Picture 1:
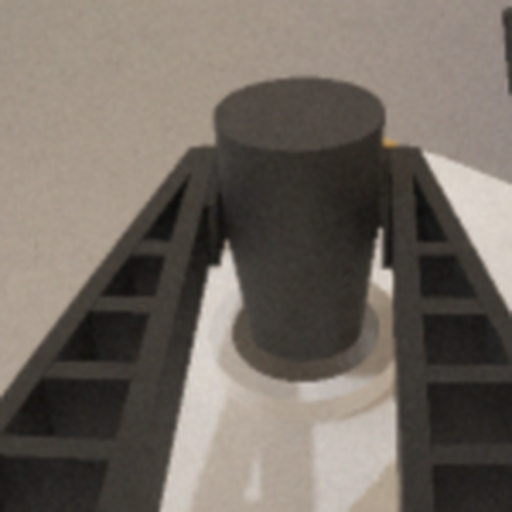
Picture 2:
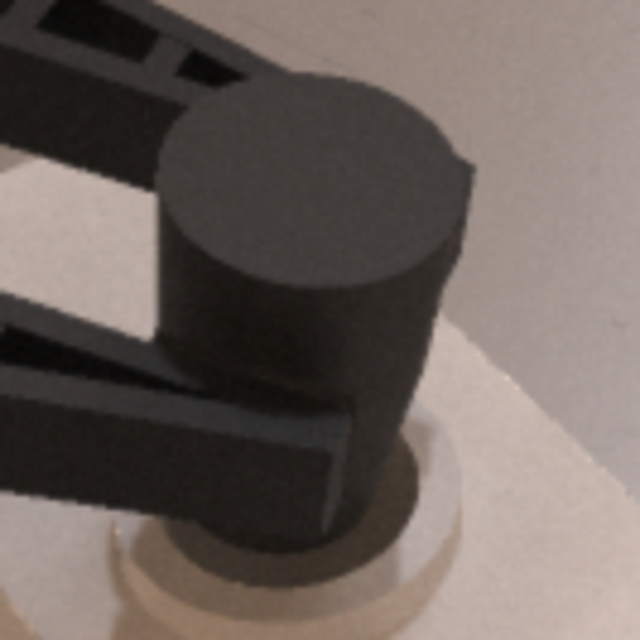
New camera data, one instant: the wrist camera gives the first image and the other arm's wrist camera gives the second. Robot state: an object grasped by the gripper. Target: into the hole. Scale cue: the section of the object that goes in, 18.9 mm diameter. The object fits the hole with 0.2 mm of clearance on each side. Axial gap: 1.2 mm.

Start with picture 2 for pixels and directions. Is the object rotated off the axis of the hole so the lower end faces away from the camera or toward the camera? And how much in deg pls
4 degrees away
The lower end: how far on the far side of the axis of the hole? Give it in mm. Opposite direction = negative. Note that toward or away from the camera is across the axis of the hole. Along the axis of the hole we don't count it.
0.2
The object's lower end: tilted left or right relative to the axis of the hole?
left
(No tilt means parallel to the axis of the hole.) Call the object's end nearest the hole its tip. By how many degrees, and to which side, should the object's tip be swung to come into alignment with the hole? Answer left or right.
7 degrees, right
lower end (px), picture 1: (305,326)
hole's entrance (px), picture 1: (305,328)
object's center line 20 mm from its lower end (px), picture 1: (301,192)
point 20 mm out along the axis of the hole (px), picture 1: (298,208)
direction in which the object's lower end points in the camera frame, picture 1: [0.00, 0.87, 0.50]
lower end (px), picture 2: (276,474)
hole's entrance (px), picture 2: (288,486)
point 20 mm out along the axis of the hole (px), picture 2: (273,288)
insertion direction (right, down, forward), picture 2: [-0.03, 0.78, 0.63]
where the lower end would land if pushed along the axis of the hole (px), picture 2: (277,485)
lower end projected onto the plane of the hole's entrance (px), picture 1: (306,333)
